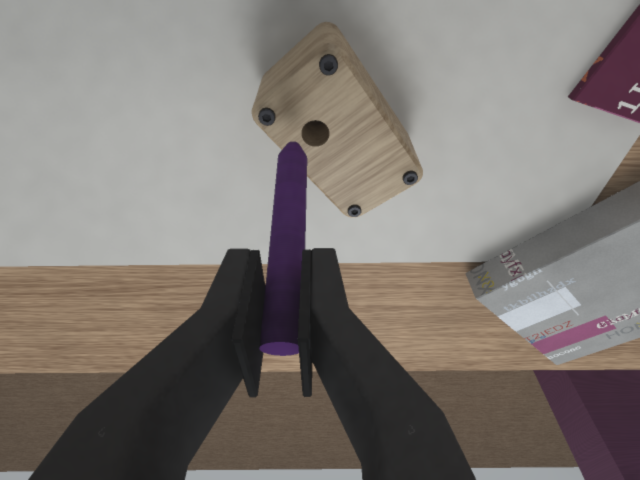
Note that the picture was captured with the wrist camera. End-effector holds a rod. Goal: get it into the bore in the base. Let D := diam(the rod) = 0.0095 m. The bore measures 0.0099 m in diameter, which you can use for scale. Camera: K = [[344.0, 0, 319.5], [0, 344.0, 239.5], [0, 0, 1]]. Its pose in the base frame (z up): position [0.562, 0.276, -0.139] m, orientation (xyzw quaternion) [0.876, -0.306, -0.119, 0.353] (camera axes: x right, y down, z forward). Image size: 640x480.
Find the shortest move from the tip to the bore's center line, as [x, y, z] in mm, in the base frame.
[5.9, -4.3, 0.0]

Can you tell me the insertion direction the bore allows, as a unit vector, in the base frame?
[0.00, 0.00, -1.00]

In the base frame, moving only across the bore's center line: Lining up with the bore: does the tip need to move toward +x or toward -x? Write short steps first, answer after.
Move to the right ≈ 7.3 mm, along [0.73, -0.68, 0.00]
Move further from the camera ≈ -0.8 mm, along [-0.68, -0.73, 0.00]
x: 7.3 × 0.73 + -0.8 × -0.68 = 5.9 mm
Final answer: +x

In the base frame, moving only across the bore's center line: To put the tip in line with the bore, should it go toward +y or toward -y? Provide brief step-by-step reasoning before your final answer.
Move to the right ≈ 7.3 mm, along [0.73, -0.68, 0.00]
Move further from the camera ≈ -0.8 mm, along [-0.68, -0.73, 0.00]
y: 7.3 × -0.68 + -0.8 × -0.73 = -4.4 mm
Final answer: -y

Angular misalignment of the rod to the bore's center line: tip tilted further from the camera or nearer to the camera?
Nearer

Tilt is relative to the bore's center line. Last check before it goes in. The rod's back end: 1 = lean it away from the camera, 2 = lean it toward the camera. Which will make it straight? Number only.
2

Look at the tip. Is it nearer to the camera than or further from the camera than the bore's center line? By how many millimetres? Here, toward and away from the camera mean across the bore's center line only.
0.8 mm further

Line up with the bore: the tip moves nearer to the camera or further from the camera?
Nearer

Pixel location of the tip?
(293,147)

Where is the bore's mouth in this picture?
(315,133)

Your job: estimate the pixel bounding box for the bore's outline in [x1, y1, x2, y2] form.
[301, 120, 329, 146]

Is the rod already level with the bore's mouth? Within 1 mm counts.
No

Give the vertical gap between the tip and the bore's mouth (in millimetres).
8.9

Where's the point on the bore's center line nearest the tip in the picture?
(315,146)

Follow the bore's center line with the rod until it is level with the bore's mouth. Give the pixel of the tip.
(294,134)
